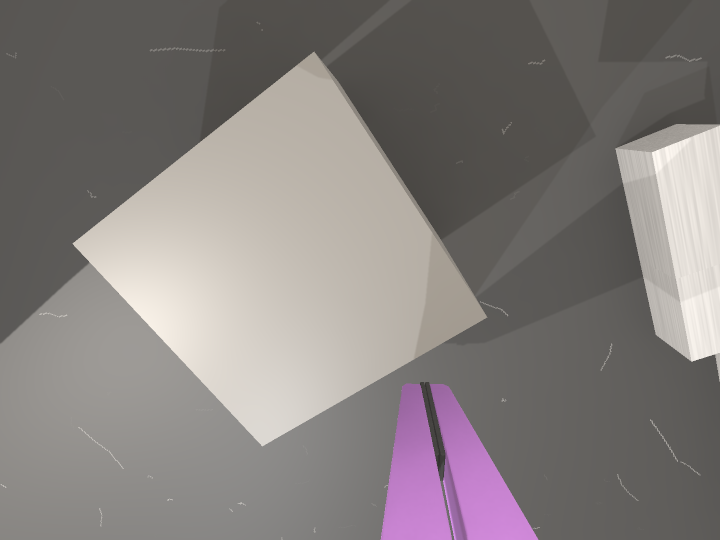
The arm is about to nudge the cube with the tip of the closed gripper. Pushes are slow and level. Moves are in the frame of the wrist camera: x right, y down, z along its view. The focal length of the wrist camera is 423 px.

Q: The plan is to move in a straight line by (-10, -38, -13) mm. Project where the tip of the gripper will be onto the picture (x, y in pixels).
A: (385, 219)

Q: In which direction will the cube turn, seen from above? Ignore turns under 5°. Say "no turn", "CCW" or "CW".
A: CCW

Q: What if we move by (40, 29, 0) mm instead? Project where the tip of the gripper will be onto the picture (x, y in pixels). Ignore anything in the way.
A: (604, 522)

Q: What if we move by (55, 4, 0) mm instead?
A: (669, 412)
